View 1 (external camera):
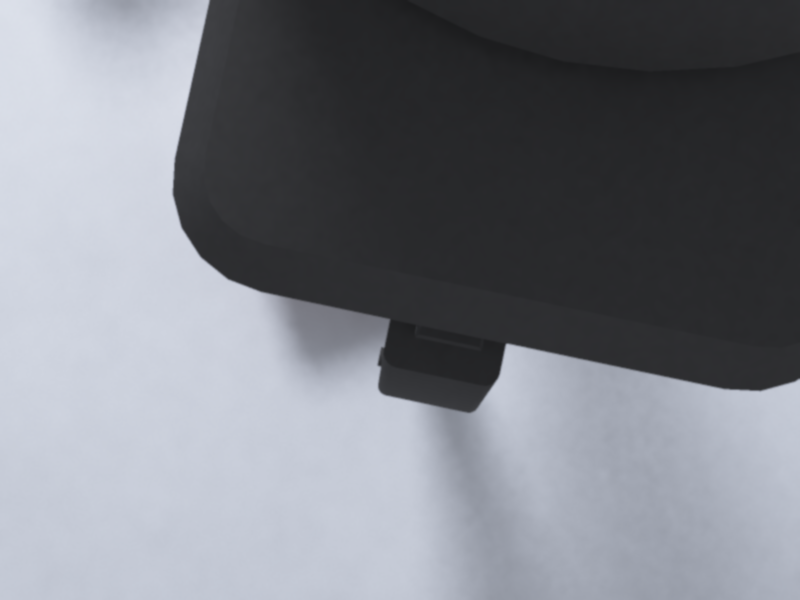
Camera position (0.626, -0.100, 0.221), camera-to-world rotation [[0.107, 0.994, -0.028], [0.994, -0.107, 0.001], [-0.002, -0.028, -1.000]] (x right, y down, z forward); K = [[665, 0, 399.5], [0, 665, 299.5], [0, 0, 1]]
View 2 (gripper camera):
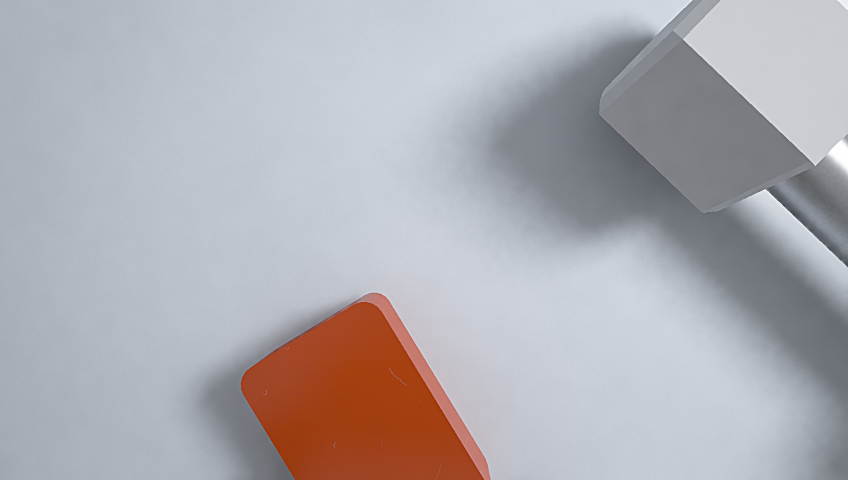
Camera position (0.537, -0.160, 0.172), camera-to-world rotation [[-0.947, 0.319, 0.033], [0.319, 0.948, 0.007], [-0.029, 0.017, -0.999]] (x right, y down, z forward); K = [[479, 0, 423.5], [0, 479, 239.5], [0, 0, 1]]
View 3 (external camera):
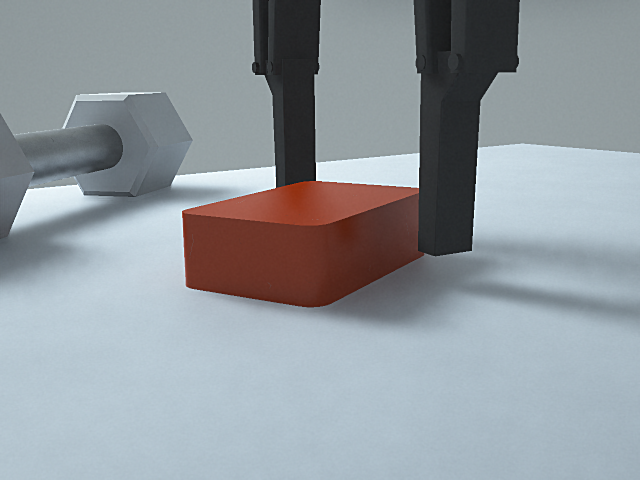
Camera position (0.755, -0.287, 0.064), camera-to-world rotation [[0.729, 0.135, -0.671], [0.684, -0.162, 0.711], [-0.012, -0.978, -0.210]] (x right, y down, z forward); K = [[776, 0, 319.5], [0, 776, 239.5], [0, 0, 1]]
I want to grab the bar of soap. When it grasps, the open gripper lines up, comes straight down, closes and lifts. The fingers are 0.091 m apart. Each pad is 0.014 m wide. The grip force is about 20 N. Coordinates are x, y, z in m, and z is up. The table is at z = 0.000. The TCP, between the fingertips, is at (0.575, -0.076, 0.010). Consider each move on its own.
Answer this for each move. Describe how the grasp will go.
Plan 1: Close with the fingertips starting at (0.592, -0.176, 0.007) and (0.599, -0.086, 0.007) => A finger hits the bar of soap on the way in.
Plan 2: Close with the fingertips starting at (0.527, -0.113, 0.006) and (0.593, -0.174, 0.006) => It slips out as the fingers close.
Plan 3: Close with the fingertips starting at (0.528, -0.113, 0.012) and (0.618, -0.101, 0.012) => It's held firmly, and lifts cleanly.
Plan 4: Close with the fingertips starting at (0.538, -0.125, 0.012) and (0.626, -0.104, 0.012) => It's held firmly, and lifts cleanly.
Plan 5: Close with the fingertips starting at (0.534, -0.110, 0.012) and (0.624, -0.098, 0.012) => It's held firmly, and lifts cleanly.
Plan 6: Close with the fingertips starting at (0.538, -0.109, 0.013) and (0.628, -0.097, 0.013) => It's held firmly, and lifts cleanly.
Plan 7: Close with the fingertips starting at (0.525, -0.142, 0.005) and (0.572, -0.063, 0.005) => A finger hits the bar of soap on the way in.
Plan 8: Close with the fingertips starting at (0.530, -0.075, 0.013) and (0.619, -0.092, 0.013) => It's held firmly, and lifts cleanly.
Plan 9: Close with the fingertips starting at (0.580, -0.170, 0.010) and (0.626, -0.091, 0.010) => It slips out as the fingers close.
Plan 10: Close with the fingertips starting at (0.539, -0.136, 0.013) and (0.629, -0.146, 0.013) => It slips out as the fingers close.
